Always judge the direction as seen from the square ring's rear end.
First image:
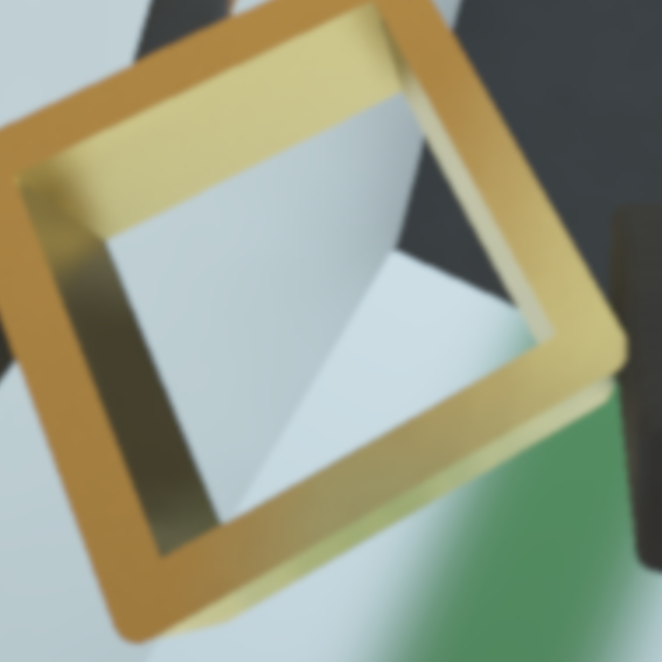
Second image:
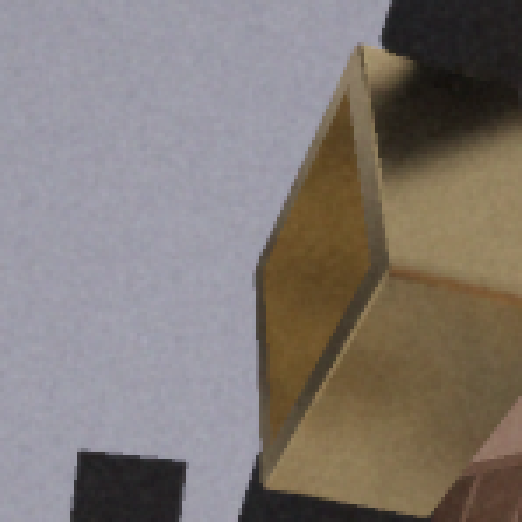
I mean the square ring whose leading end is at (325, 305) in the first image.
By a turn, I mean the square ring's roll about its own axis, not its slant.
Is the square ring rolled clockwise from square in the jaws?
no
